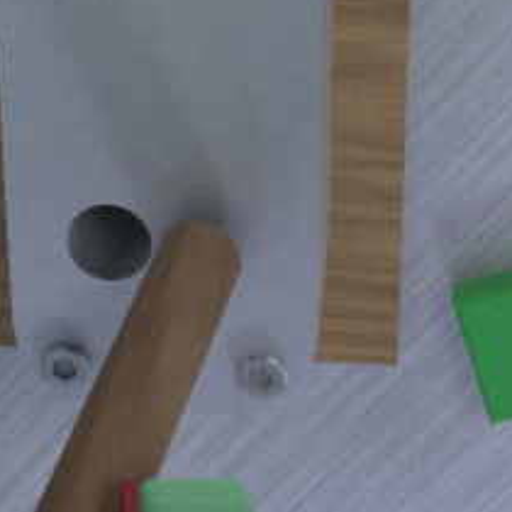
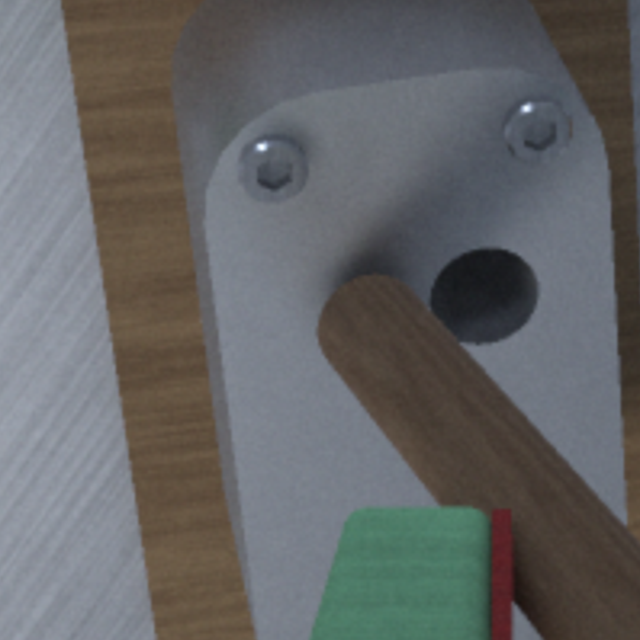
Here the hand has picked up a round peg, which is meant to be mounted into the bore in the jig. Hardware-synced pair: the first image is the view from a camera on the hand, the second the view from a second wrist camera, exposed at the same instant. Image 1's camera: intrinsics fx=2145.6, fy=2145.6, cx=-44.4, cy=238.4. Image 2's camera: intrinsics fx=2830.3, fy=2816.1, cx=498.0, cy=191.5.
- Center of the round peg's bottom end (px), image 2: (370, 326)
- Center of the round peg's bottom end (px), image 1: (199, 257)
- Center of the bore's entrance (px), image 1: (109, 242)
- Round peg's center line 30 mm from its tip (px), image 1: (116, 448)

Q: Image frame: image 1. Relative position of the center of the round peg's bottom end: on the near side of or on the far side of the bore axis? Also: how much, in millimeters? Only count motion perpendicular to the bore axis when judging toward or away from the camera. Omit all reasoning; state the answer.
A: Near side, 2 mm

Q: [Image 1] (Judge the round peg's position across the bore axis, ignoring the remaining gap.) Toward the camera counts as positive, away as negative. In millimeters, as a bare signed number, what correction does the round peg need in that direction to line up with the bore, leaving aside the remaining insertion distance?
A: -2
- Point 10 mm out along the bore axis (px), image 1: (94, 290)
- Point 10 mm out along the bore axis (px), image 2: (510, 360)
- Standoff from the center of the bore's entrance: 2 mm

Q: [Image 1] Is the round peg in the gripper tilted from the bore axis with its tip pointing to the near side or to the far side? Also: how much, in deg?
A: Near side, 9 degrees
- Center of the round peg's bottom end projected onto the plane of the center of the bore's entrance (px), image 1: (201, 248)
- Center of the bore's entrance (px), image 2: (484, 296)
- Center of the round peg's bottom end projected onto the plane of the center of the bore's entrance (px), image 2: (366, 313)
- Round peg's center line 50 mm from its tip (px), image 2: (609, 612)

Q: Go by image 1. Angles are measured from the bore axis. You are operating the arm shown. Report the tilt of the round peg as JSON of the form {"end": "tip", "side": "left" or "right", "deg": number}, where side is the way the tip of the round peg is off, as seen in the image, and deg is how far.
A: {"end": "tip", "side": "right", "deg": 6}
